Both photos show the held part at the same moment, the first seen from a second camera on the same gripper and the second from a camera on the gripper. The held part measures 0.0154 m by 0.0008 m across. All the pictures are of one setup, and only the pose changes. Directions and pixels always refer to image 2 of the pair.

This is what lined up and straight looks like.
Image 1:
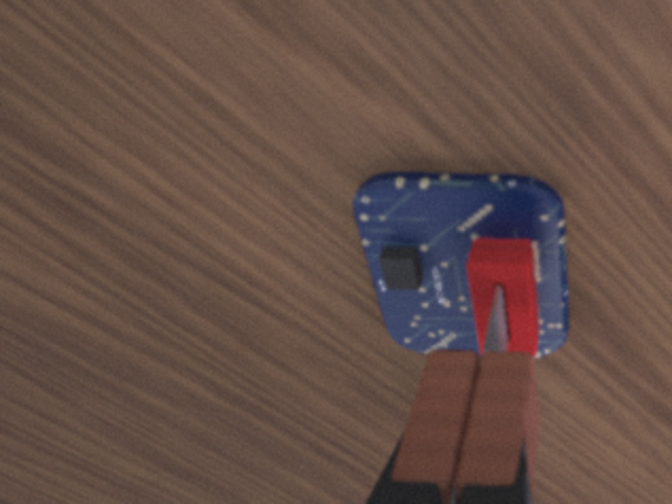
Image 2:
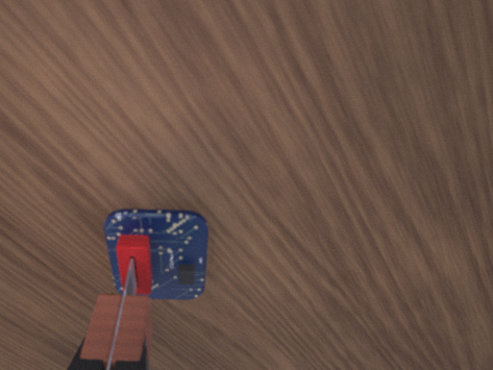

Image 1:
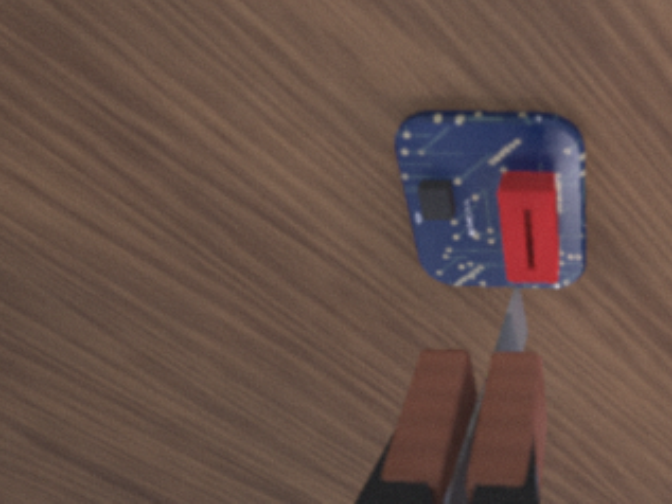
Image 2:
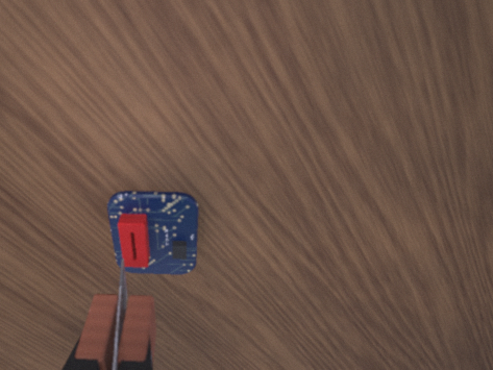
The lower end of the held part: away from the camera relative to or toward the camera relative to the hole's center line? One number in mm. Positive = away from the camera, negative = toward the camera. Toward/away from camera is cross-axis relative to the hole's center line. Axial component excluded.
-1
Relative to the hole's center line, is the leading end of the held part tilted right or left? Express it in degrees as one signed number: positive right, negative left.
-8
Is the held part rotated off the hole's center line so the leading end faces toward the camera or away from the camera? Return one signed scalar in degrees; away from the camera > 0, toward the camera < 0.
10
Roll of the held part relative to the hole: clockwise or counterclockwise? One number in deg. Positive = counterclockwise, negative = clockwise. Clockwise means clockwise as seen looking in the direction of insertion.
0
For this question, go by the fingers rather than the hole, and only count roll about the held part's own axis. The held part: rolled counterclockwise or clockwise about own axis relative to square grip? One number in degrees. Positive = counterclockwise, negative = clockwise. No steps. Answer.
1
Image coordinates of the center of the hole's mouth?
(133, 247)
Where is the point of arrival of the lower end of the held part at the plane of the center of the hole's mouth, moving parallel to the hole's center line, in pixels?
(131, 244)

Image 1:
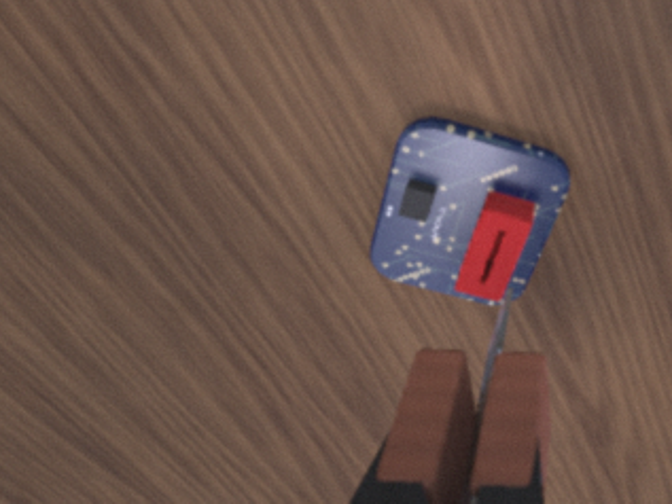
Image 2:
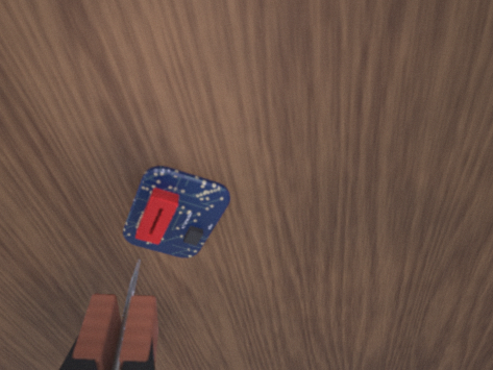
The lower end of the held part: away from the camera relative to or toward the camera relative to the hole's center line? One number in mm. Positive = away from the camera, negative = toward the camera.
7
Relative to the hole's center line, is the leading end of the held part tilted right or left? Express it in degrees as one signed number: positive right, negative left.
1
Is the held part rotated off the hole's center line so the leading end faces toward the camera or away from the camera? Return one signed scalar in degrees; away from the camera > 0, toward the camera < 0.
1
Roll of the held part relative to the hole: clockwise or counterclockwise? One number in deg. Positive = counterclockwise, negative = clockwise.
3
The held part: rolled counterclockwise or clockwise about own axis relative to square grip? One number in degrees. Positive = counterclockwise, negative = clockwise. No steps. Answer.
-17
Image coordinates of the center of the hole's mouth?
(155, 222)
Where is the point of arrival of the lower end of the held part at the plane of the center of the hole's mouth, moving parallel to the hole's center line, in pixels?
(143, 232)
